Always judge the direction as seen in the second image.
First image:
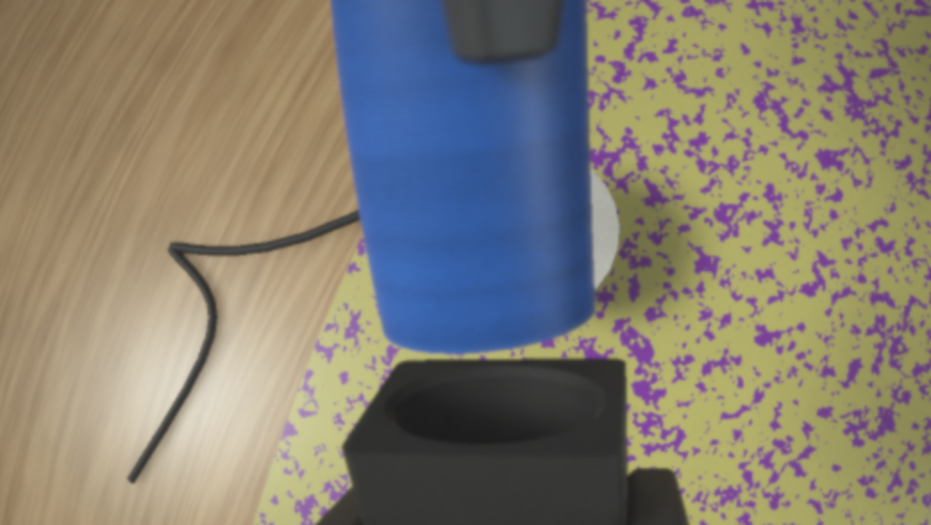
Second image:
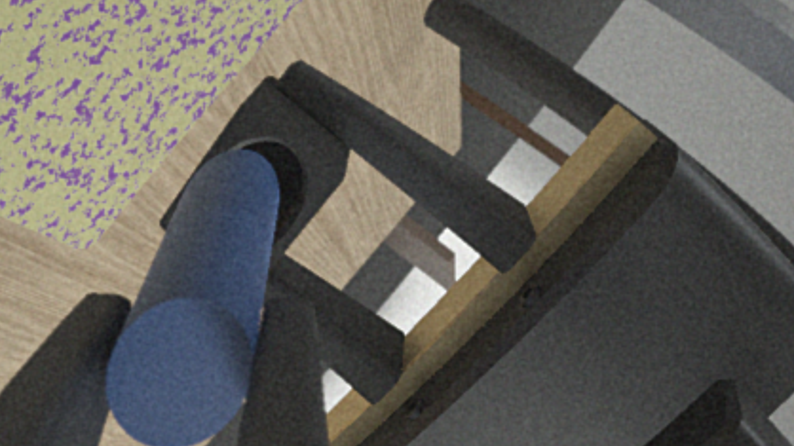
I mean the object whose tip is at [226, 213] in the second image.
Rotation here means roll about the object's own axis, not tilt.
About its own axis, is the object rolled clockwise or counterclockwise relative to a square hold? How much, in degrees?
26° clockwise
